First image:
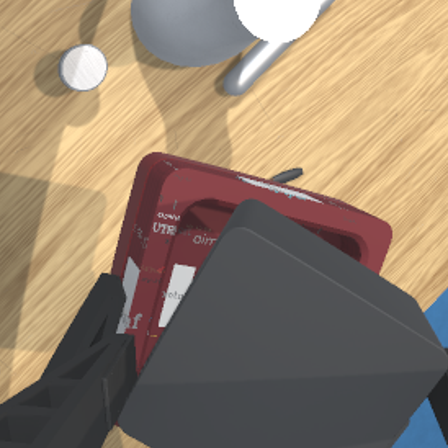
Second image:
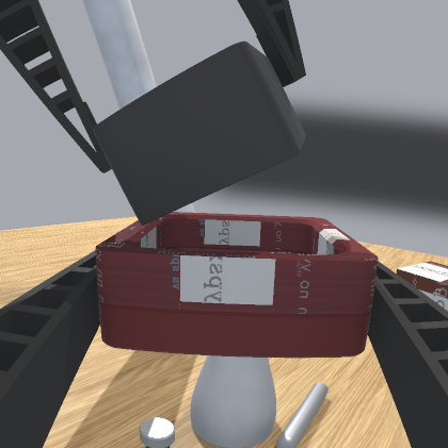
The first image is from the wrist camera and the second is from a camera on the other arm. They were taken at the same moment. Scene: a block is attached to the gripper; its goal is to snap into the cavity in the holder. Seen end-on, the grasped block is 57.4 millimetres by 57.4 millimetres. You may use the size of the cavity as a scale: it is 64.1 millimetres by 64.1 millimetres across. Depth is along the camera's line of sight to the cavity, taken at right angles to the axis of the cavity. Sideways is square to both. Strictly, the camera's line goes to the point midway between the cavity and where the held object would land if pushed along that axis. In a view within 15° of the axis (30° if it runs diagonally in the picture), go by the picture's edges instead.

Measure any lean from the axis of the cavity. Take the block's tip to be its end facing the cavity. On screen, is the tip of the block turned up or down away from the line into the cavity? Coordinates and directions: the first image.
up

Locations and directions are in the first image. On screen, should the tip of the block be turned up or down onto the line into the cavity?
down

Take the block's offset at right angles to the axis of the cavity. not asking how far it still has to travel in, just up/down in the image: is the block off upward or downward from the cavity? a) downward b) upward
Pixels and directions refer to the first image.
b

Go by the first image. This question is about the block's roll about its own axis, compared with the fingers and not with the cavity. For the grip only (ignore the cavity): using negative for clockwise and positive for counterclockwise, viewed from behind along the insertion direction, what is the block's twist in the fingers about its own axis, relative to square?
-30°

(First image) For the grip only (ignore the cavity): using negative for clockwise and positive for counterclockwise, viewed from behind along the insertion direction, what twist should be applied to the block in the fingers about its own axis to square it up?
30°

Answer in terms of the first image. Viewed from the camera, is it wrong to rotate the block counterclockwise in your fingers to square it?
No

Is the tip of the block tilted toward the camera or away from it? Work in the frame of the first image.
away

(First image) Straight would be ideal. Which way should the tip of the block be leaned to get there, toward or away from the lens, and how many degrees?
Toward the lens, 23°

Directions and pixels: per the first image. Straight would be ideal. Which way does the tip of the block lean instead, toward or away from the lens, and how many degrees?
Away from the lens, 23°

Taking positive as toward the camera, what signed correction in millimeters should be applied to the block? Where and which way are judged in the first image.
-4.6 mm

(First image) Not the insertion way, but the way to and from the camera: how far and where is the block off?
4.6 mm too close to the camera

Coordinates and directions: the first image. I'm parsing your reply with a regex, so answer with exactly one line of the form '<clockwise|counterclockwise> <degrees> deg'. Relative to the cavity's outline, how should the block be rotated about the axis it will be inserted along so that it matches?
counterclockwise 13 deg

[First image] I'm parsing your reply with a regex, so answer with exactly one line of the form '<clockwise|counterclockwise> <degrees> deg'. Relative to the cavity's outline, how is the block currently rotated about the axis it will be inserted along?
clockwise 13 deg

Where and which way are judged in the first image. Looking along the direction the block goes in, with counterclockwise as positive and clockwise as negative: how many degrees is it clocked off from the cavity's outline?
-13°
